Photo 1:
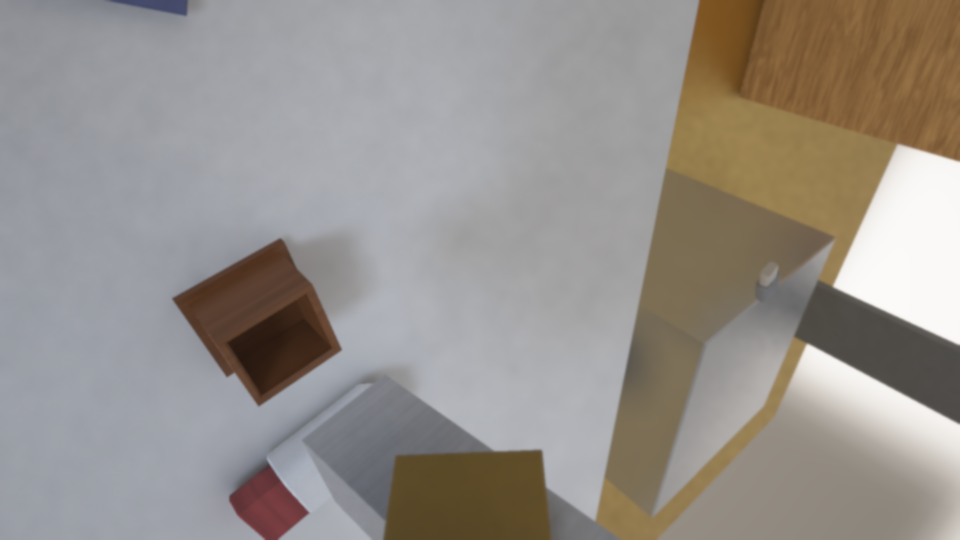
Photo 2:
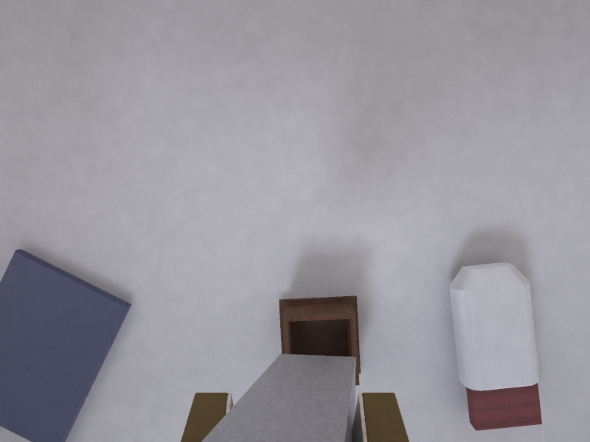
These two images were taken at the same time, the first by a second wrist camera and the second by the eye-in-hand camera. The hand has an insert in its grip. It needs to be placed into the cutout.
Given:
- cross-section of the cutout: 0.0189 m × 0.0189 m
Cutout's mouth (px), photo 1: (284, 346)
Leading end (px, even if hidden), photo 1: (356, 435)
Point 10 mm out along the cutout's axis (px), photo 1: (305, 371)
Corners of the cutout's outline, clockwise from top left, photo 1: (228, 343), (307, 294), (333, 349), (262, 397)
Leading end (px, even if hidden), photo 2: (317, 392)
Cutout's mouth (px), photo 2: (321, 350)
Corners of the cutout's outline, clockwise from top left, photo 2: (289, 322), (350, 319), (353, 379), (292, 382)
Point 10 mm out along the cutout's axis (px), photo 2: (322, 360)
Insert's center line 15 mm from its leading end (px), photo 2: (310, 411)
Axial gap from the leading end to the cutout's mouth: 32.6 mm
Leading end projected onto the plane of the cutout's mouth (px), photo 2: (315, 353)
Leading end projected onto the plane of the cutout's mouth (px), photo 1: (279, 343)
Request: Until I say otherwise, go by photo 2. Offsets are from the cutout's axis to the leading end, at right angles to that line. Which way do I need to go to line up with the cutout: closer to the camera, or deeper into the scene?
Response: Closer to the camera.
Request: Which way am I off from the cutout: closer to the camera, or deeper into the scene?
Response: Deeper into the scene.
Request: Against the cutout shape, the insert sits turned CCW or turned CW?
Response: CW
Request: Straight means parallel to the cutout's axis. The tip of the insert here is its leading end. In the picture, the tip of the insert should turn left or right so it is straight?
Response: left
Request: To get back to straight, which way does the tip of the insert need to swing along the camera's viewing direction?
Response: Toward the camera
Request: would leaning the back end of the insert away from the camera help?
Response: yes
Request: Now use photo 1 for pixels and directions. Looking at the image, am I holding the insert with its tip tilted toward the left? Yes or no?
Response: Yes
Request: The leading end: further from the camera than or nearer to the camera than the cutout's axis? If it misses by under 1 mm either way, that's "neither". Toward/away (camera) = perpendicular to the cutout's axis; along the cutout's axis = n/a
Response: Nearer
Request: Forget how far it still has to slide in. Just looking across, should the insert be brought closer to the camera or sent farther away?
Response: farther away
